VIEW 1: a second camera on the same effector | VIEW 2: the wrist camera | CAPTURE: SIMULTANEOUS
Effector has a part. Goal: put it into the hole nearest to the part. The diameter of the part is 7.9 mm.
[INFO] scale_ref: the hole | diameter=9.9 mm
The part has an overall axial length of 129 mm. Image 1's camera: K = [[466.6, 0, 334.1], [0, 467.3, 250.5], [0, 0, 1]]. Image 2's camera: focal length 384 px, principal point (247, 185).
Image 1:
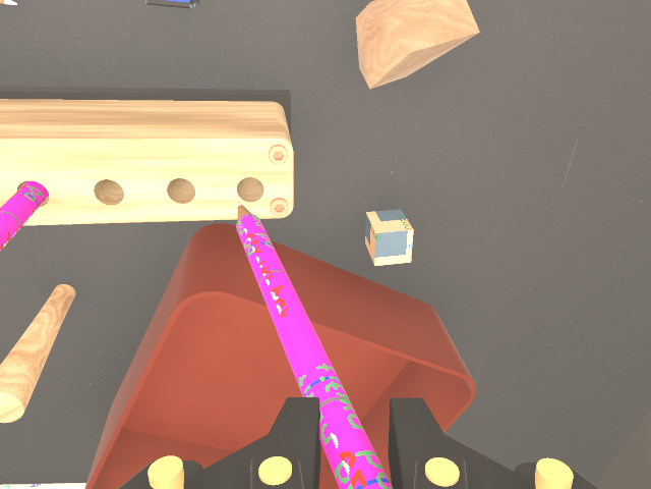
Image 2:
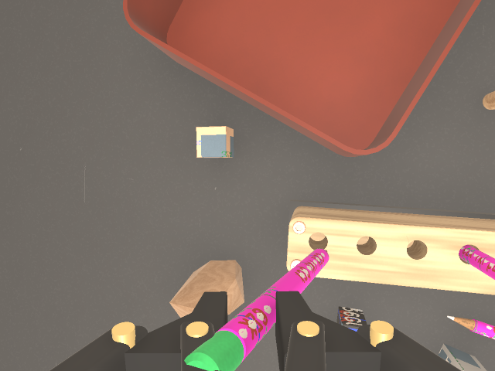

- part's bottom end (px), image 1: (238, 202)
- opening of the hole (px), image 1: (250, 189)
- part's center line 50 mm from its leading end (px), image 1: (276, 287)
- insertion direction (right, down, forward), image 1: [-0.15, -0.51, 0.84]
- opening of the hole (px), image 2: (318, 241)
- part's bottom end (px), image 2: (326, 250)
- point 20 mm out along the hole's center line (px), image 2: (318, 250)
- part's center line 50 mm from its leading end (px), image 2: (302, 274)
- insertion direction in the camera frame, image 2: [0.17, -0.05, 0.98]
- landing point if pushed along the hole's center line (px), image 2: (325, 244)
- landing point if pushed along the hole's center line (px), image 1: (239, 186)
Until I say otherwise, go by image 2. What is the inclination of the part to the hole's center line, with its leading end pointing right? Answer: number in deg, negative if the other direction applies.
12
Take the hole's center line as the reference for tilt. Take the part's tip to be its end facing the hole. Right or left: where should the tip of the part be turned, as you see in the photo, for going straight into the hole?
left
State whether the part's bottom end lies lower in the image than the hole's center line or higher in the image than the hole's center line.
lower
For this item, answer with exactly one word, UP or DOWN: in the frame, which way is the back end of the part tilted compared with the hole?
UP
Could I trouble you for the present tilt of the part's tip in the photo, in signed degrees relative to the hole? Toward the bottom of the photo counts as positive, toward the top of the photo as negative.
+2°
